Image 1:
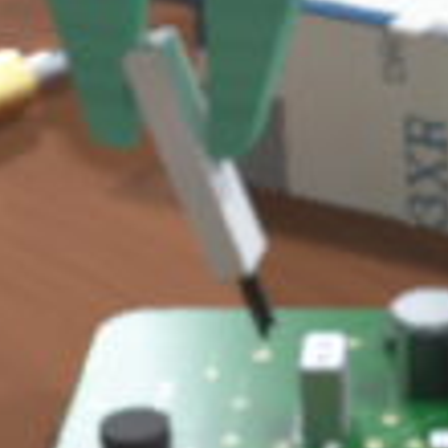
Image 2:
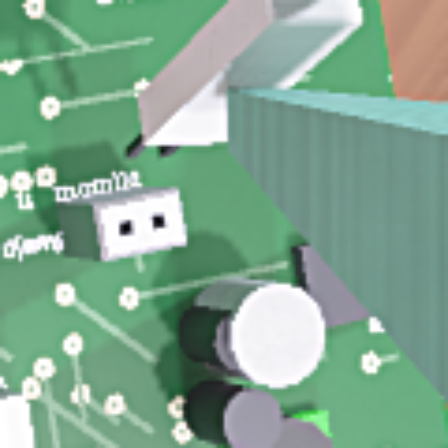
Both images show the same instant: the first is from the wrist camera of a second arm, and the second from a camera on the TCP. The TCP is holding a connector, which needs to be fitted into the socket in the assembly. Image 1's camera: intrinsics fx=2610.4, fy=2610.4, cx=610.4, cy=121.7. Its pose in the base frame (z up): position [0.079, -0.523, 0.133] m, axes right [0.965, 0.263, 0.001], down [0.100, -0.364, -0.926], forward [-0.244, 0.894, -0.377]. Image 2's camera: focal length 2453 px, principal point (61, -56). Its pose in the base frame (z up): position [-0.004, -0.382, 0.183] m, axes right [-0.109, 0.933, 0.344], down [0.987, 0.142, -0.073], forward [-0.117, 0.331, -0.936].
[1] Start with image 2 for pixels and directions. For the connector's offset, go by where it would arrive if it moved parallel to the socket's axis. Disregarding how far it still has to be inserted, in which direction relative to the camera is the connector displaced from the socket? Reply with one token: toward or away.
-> toward

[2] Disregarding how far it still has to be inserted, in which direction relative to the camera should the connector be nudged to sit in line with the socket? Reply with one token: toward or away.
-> away

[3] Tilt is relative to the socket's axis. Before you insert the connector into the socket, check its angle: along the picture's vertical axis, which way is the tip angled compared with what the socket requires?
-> Down

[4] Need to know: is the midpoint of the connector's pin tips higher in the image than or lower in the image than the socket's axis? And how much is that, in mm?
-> higher, 5.1 mm

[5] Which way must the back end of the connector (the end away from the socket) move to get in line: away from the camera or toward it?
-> Away from the camera

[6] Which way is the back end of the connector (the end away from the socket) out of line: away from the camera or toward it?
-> Toward it

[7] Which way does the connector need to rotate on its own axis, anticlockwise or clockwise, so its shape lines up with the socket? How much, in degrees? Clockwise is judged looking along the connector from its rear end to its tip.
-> anticlockwise, 8.3°

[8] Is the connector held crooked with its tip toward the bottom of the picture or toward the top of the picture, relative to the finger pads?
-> down

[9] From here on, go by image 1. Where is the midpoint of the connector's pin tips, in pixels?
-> (269, 332)

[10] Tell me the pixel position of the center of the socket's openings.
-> (323, 350)

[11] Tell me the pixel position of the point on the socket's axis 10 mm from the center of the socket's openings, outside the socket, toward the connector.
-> (319, 255)

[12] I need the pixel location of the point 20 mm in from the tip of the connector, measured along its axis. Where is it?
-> (191, 147)

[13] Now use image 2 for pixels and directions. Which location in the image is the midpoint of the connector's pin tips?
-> (146, 153)

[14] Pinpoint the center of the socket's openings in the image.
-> (142, 224)

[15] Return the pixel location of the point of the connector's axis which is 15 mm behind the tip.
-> (220, 82)

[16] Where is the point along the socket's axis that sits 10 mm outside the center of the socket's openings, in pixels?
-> (197, 229)

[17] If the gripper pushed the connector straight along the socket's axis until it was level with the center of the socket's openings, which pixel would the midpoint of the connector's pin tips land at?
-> (137, 152)

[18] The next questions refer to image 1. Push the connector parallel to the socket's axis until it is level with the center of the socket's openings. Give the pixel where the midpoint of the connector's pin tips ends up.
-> (270, 348)

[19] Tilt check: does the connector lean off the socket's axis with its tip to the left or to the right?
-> right

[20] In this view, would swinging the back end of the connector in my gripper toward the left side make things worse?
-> Yes
